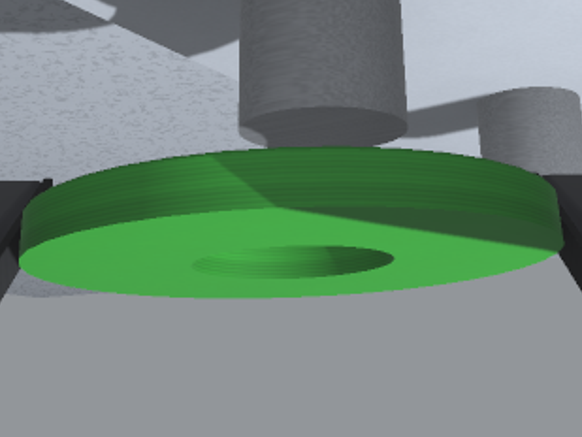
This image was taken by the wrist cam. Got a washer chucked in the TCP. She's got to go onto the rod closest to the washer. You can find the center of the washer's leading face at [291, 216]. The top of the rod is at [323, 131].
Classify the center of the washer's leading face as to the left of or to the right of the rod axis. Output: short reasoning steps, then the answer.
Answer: Leading end at [291, 216], rod at [323, 131]
Gap along the axis ≈ 10.1 mm
Pushed straight on, it lands at [290, 124]
Its miss has a component of 32.5 px to the left
Scale that way ≈ 8.89 px/mm
Offset = 32.5 / 8.89 = 3.7 mm
=> left

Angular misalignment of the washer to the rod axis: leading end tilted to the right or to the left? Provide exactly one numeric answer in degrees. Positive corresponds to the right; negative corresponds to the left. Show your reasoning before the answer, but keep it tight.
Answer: Leading end at [291, 216]
10 mm back along its center line: [294, 315]
If it were straight, that would be at [292, 315]
The difference has a component of 2.3 px to the right
At about 9.77 px/mm, that's 2.3 / 9.77 = 0.2 mm
Its rear end leans asin(0.2 / 10) = 1° that way, so its leading end points to the left
=> -1

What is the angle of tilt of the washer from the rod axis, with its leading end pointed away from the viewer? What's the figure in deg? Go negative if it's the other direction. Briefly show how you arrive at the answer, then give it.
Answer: If it were straight, the washer would be seen about 80° from end-on
It's seen about 78° from end-on
Its rear end leans 80 - 78 = 2° toward the viewer, so its leading end points away from the viewer
=> 2
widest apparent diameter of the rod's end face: 170 px
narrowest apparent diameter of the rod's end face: 45 px
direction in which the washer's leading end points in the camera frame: [-0.04, -0.90, 0.43]
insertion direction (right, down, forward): [-0.01, -0.91, 0.41]
